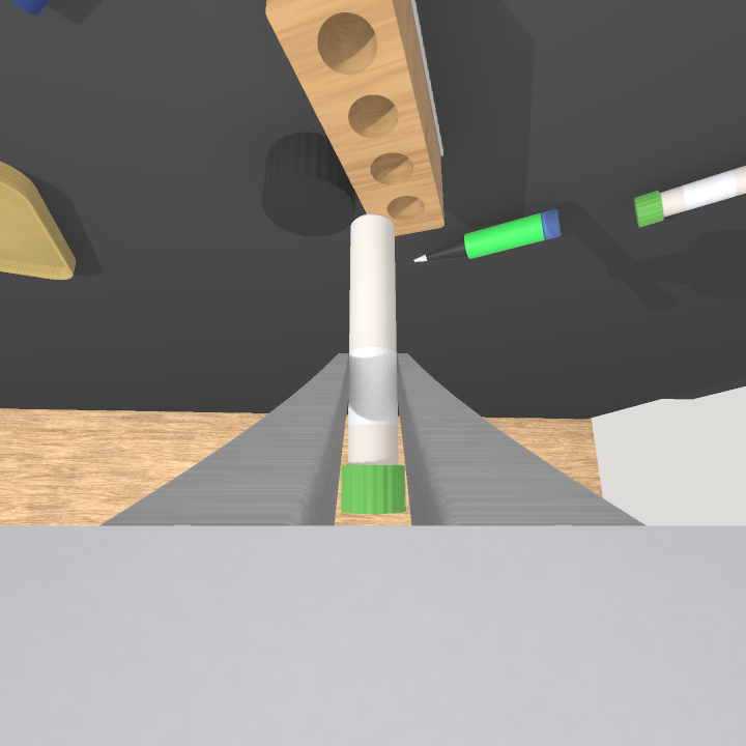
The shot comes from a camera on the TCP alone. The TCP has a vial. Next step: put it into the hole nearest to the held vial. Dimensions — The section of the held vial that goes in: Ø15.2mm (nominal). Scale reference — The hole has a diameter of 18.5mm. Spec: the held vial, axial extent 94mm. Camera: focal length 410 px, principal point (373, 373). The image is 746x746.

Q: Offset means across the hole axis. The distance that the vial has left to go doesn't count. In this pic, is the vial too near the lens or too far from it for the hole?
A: Too far
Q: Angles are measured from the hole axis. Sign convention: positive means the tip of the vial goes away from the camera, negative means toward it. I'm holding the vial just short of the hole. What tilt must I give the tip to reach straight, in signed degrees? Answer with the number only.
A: 2
